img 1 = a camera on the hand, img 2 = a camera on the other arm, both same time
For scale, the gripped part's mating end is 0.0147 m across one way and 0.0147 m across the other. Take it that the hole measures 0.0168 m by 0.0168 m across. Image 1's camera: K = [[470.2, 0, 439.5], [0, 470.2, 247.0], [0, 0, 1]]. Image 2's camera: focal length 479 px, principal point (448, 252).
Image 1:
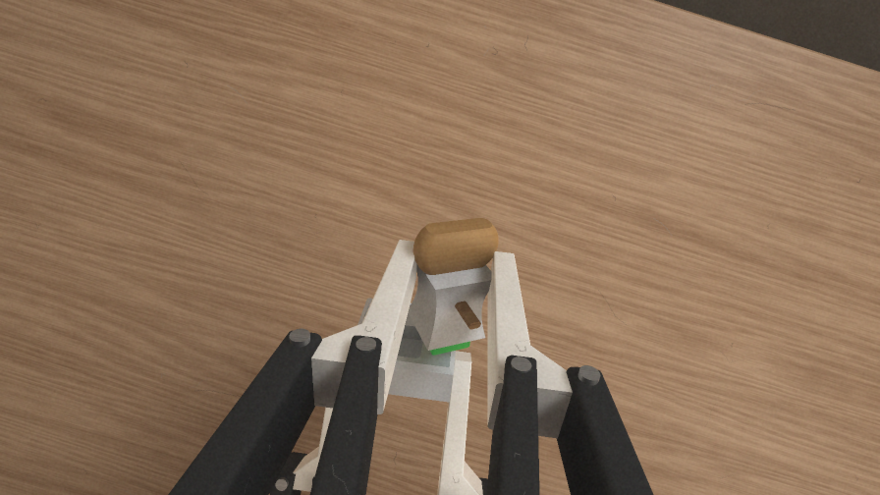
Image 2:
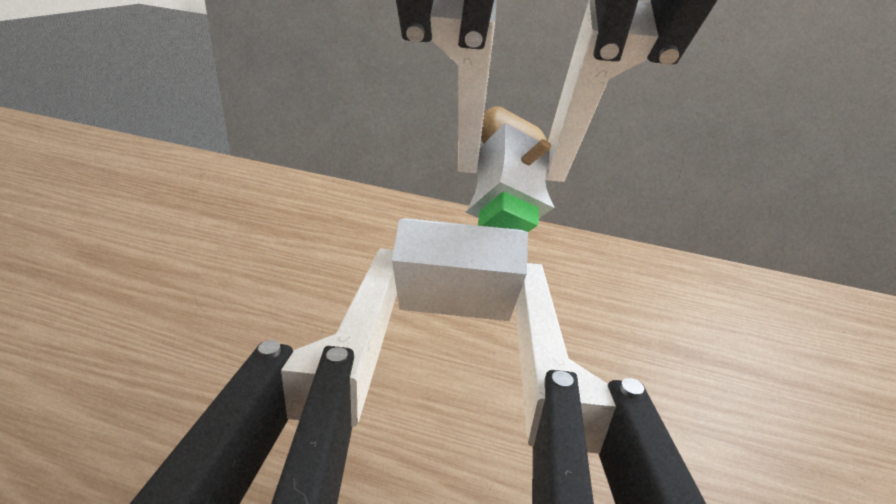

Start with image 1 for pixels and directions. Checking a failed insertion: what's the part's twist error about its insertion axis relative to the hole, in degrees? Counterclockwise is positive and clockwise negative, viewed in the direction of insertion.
28°
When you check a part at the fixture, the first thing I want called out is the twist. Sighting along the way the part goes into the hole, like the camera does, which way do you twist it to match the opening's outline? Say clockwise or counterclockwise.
clockwise
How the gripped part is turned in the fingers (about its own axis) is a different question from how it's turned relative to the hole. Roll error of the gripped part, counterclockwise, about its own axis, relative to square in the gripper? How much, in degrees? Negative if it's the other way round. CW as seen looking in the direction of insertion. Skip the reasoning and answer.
28
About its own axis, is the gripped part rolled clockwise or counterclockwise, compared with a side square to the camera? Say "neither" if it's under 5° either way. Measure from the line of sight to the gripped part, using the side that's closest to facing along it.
Counterclockwise
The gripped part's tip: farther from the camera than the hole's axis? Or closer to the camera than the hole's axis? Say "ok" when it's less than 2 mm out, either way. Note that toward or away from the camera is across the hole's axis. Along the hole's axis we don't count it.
Closer
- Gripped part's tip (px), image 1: (443, 338)
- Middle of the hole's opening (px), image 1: (400, 339)
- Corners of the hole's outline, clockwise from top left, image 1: (383, 322), (425, 327), (420, 358), (374, 352)
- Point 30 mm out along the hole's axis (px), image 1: (404, 274)
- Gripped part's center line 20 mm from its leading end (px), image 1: (449, 294)
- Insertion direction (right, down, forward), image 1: [-0.08, 0.85, 0.53]
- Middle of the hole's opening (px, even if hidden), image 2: (457, 241)
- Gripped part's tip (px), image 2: (507, 227)
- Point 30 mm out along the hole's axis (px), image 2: (465, 170)
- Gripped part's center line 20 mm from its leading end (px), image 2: (510, 179)
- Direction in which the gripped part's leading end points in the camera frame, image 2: [-0.12, 0.86, -0.50]
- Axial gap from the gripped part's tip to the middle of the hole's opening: 6 mm
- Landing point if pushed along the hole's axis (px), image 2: (506, 242)
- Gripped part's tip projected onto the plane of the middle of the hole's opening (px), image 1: (441, 350)
